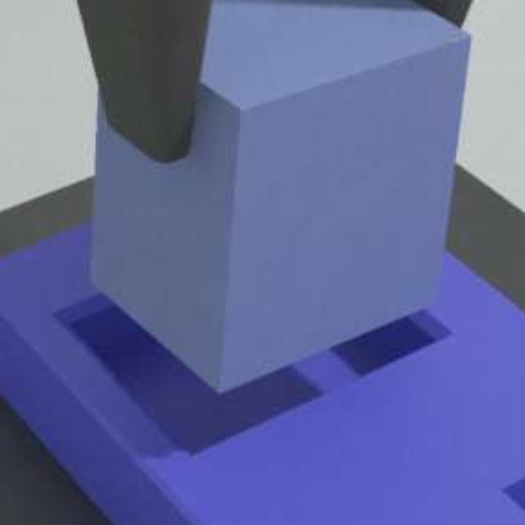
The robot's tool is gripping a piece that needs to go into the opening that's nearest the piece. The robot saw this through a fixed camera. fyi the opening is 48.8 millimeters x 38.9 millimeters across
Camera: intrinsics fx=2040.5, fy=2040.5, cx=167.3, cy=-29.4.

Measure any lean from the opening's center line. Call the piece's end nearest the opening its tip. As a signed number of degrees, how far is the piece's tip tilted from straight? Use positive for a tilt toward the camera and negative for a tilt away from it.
+3°
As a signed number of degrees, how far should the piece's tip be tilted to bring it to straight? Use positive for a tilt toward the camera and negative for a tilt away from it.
-3°
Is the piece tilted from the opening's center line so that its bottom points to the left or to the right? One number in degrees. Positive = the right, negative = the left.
-5
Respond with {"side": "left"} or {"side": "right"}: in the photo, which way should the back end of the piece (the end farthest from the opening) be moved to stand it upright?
{"side": "left"}
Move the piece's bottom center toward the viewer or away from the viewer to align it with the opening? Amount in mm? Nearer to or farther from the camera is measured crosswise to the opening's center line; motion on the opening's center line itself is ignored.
4 mm away
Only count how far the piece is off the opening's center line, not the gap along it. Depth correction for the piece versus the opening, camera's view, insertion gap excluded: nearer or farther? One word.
farther
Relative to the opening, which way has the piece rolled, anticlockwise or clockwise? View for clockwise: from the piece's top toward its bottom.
anticlockwise
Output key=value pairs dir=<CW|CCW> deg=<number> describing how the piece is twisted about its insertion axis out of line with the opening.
dir=CCW deg=4
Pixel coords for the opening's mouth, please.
(250, 323)
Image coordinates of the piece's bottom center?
(263, 292)
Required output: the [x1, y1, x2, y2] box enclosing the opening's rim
[66, 218, 437, 446]
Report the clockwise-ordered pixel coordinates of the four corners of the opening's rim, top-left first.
(66, 315), (301, 218), (437, 331), (190, 446)
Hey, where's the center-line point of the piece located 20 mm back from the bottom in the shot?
(272, 188)
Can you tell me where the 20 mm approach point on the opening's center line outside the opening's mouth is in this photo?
(248, 226)
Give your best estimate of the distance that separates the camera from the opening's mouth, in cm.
34.8 cm
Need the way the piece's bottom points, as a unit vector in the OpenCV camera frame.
[-0.05, 0.90, 0.43]
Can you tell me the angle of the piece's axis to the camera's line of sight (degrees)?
56
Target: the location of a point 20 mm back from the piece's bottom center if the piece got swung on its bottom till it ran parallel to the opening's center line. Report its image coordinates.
(262, 192)
